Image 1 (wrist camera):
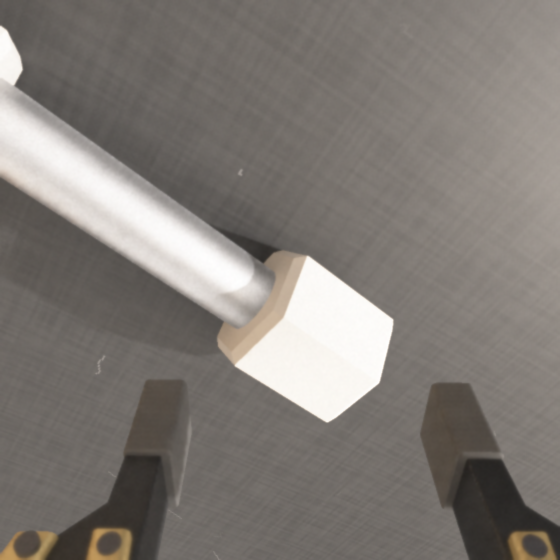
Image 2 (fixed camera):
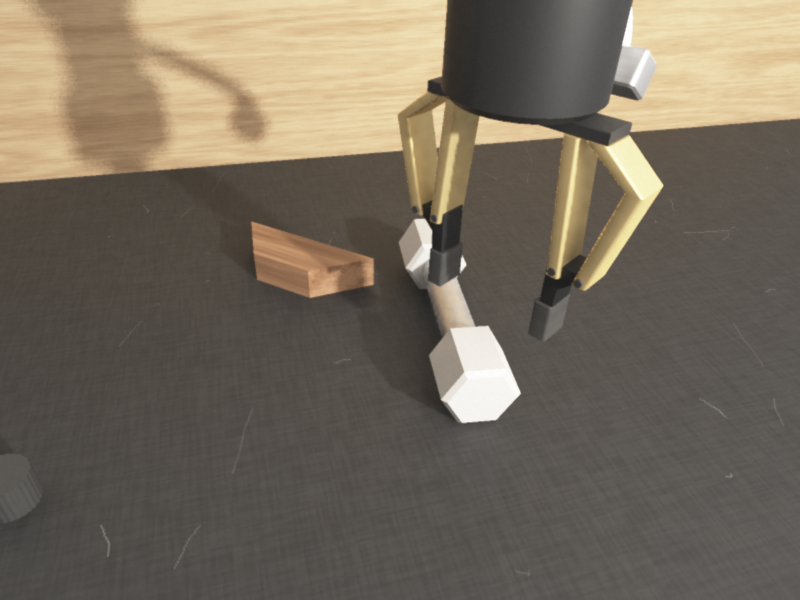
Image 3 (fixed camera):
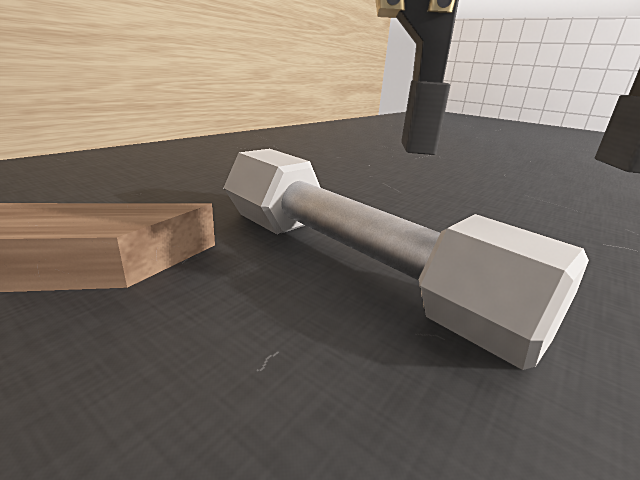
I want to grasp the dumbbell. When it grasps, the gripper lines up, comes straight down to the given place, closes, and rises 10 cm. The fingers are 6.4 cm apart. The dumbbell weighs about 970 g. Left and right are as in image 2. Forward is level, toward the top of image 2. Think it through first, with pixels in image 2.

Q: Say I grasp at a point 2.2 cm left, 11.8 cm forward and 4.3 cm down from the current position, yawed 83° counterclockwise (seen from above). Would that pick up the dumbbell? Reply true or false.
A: Open fingertips: (409, 271) and (467, 245)
Their height above the table: 2.8 cm
Way in: clear.
The fingers overlap it by 1.5 cm from their tips.
They meet a corner or a slope.
That's too steep for friction to hold.
Answer: false
